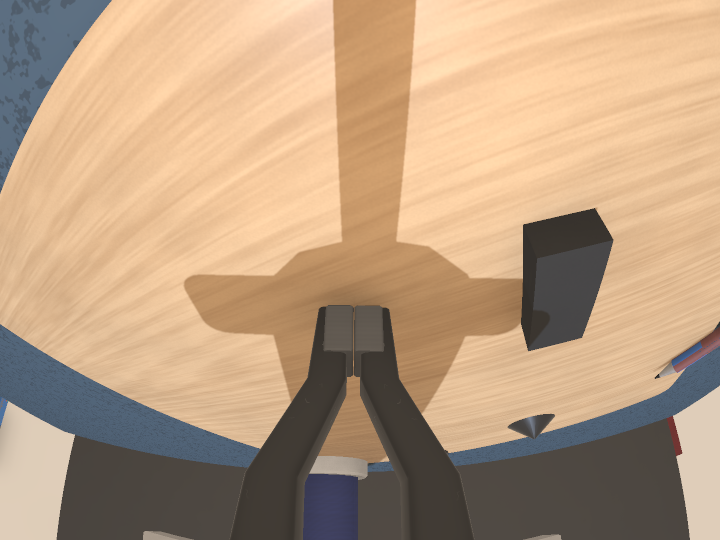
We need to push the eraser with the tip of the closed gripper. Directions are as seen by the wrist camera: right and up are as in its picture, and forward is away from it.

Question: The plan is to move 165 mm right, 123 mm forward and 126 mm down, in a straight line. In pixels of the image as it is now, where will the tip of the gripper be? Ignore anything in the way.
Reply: (553, 441)

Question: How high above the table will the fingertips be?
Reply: 24 mm

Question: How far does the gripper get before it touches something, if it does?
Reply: All the way

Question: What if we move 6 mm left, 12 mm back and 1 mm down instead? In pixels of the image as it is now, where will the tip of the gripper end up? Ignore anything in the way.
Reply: (336, 330)

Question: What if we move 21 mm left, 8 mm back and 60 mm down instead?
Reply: (297, 478)
